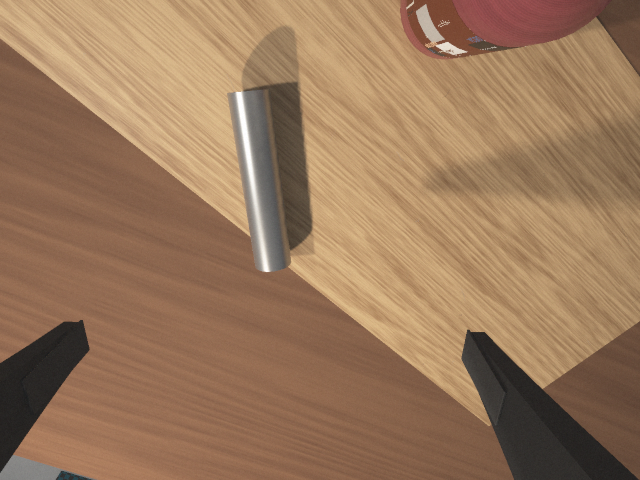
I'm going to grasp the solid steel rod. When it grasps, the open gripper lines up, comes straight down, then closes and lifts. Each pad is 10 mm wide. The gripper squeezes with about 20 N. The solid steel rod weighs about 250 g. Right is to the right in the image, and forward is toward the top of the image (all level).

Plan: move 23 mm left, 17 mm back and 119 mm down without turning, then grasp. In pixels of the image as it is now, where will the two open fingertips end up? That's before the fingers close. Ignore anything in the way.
(168, 235) and (350, 240)

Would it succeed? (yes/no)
yes
